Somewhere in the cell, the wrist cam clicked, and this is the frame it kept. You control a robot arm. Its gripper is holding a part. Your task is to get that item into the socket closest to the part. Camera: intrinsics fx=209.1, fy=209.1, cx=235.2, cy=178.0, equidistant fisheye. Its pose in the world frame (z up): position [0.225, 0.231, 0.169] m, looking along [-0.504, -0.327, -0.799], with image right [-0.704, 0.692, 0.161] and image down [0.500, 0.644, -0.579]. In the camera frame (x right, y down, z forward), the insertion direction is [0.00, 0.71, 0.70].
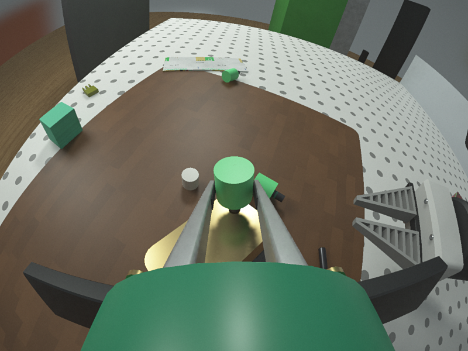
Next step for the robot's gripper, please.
It's lined up and straight, so guide it straight in.

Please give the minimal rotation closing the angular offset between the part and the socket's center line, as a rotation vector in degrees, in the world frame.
[0, 0, 0]

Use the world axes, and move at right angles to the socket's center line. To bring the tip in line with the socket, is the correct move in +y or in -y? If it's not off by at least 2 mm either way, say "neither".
neither

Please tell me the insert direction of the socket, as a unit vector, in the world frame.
[0.00, 0.23, -0.97]

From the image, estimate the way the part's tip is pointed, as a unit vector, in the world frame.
[0.00, 0.23, -0.97]

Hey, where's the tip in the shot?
(234, 207)

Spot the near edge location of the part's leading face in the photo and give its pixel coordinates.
(234, 212)

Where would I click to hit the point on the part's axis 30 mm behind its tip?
(234, 172)

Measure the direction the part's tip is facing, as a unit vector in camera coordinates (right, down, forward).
[0.00, 0.71, 0.70]

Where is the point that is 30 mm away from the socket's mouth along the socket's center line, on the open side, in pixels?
(234, 174)

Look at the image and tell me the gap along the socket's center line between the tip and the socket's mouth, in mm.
1 mm

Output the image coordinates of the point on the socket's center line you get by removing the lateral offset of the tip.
(234, 207)

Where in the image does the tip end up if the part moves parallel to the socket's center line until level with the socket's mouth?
(234, 209)

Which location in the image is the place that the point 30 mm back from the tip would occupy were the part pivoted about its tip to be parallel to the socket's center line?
(234, 172)
